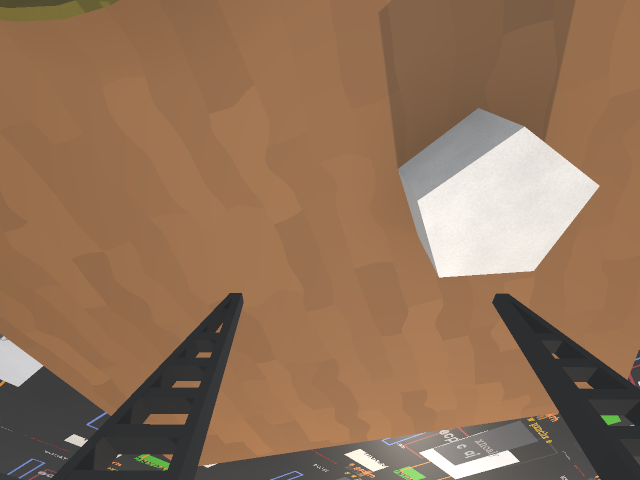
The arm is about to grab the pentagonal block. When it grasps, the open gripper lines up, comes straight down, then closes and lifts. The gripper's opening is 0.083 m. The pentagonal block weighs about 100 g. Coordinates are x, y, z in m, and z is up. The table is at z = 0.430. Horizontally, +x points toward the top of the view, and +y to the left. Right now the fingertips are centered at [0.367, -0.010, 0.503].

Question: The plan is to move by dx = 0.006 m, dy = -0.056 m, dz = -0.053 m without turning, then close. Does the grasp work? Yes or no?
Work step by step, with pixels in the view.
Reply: Open fingertips: [385, 208] and [563, 208]
Their height above the table: 0.019 m
Way in: clear.
The fingers overlap it by 0.017 m from their tips.
Width at the pads: 0.061 m
Once gripped, the pads press on it about 20° from head-on.
Weight: about 100 g
Center of mass: [480, 199], 0.004 m horizontally from the middle of where it's gripped
The pads can hold that.
Answer: Yes

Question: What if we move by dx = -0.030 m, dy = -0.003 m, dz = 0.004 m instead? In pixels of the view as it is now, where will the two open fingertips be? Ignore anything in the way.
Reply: [259, 363] and [481, 364]
